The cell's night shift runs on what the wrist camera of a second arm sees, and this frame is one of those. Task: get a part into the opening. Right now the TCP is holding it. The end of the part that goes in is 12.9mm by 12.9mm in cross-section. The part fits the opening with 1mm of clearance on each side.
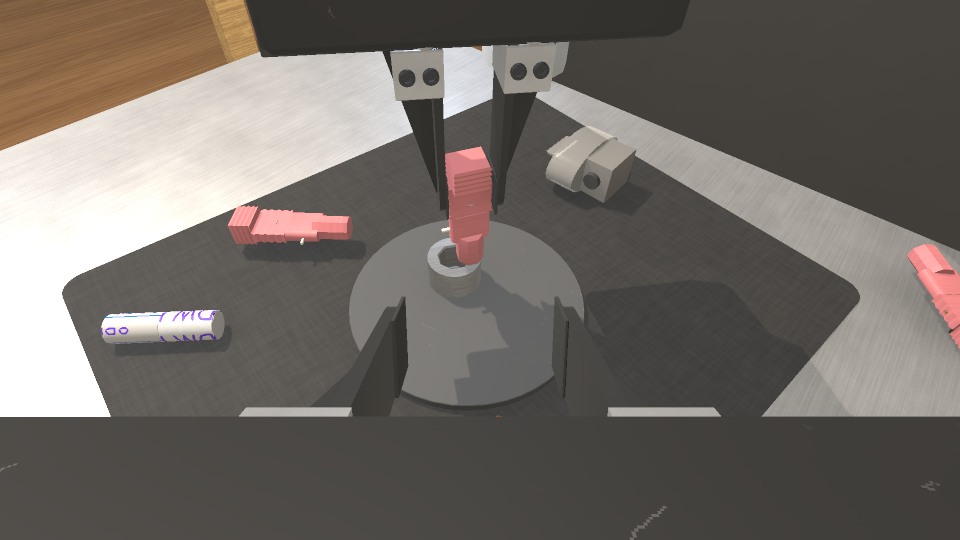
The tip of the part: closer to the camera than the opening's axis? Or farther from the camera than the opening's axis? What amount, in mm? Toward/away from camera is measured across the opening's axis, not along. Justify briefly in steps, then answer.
Tip at (469,255), opening at (454,256)
Gap along the axis ≈ 1.4 mm
Pushed straight in, it lands at (469,257)
Its miss has a component of 0.6 px closer to the camera
Scale that way ≈ 1.42 px/mm
Offset = 0.6 / 1.42 = 0.4 mm
So: 0.4 mm closer

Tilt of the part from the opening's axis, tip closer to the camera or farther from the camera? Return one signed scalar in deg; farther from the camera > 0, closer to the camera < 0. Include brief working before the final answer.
If it were straight, the part would be seen about 43° from end-on
It's seen about 38° from end-on
Its top leans 43 - 38 = 5° closer to the camera, so its tip points farther from the camera
So: 5

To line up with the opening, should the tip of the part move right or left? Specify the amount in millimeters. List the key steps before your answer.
Tip at (469,255), opening at (454,256)
Gap along the axis ≈ 1.4 mm
Pushed straight in, it lands at (469,257)
Its miss has a component of 15.6 px right
Scale that way ≈ 1.95 px/mm
Offset = 15.6 / 1.95 = 8.0 mm
So: 8.0 mm left

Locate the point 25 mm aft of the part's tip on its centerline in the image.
(469,222)

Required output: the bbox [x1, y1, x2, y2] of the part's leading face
[457, 245, 482, 265]

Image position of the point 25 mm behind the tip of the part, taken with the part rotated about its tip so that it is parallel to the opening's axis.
(470,219)
